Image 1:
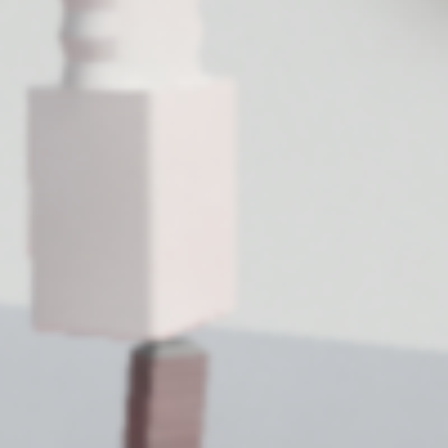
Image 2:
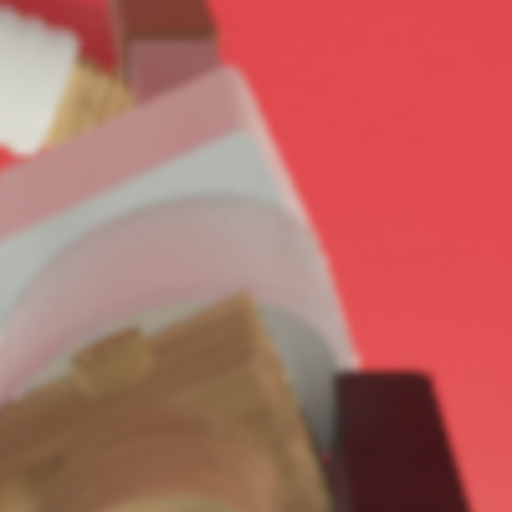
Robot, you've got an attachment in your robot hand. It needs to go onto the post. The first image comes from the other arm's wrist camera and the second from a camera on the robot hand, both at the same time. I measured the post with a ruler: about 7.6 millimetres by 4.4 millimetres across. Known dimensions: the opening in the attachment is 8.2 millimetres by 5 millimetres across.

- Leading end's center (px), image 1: [135, 320]
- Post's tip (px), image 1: [170, 342]
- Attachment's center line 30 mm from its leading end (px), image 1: [131, 29]
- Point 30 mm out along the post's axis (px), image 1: [192, 57]
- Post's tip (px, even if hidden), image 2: [218, 226]
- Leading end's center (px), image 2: [158, 224]
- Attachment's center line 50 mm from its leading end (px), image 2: [160, 460]
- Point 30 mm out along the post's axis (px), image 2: [261, 382]
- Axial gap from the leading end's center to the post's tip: 2.5 mm
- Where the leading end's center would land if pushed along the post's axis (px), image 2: [156, 213]
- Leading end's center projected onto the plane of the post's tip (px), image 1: [133, 343]
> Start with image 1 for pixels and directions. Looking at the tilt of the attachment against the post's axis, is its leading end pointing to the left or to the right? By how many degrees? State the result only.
Right, 5 deg
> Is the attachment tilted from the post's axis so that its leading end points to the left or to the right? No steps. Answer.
Right
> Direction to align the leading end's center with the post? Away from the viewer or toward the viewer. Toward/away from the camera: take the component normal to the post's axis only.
Away
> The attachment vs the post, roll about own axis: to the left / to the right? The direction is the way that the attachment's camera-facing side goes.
Right
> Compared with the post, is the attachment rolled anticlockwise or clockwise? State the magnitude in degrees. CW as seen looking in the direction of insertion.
Anticlockwise, 25 deg
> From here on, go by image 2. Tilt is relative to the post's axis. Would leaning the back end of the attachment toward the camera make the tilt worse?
Yes
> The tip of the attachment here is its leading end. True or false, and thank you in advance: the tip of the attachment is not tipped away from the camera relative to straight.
False
